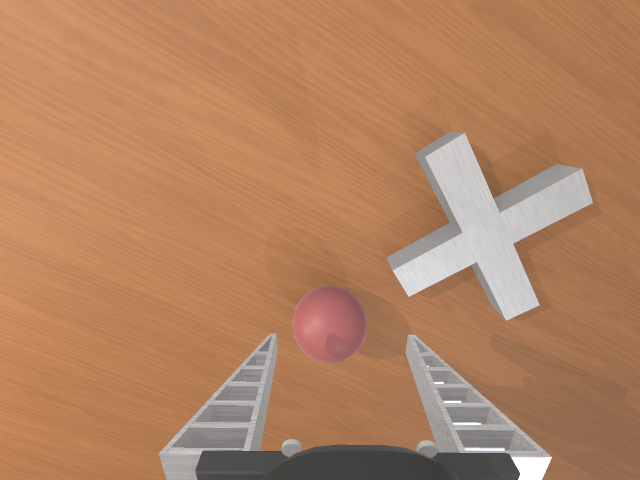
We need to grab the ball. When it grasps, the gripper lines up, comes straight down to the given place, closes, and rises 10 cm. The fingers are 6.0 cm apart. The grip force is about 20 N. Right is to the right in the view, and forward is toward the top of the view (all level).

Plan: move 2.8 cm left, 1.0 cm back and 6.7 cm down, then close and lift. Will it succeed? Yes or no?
No

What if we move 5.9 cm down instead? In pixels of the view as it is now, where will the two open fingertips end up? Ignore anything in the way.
(289, 279) and (382, 280)

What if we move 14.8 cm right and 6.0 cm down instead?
(517, 279) and (610, 280)

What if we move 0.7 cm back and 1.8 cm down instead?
(282, 329) and (395, 330)
